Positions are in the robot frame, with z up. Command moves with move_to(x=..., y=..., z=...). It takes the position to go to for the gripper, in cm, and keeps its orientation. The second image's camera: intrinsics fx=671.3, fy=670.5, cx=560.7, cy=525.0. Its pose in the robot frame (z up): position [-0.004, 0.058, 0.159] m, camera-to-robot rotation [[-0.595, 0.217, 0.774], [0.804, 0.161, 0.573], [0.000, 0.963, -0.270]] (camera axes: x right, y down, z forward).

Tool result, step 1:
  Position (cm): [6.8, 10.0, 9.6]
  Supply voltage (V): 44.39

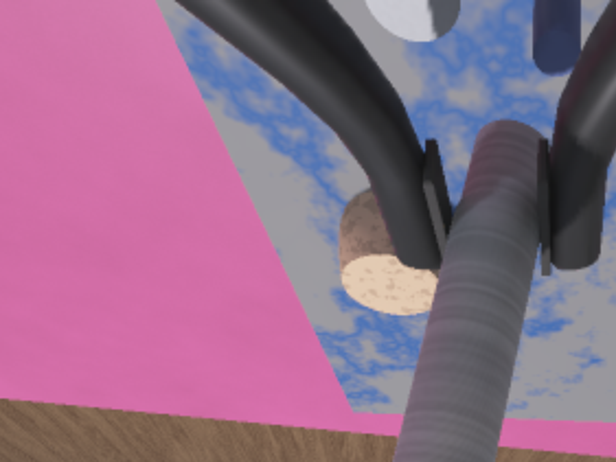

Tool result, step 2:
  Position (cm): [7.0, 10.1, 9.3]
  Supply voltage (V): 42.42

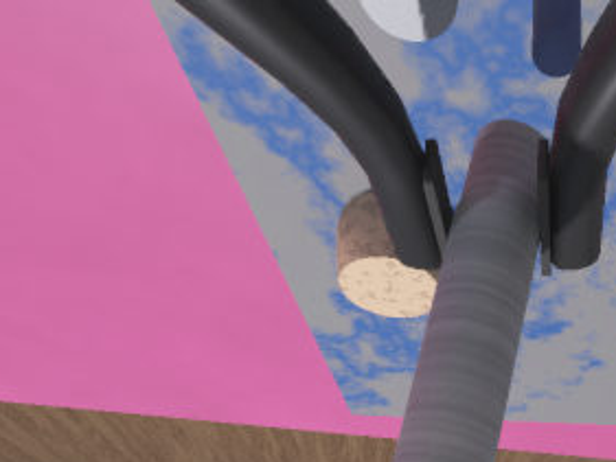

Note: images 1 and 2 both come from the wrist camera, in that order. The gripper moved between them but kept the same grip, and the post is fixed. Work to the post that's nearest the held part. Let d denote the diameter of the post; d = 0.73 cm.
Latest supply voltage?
42.42 V
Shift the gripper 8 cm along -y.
move_to(x=7.0, y=2.1, z=9.3)
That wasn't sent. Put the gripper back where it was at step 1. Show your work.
Now at [7.0, 10.1, 9.3]
Move by [-0.2, -0.1, 0.3]
x: 7.0 - 0.2 = 6.8
y: 10.1 - 0.1 = 10.0
z: 9.3 + 0.3 = 9.6
Answer: move_to(x=6.8, y=10.0, z=9.6)
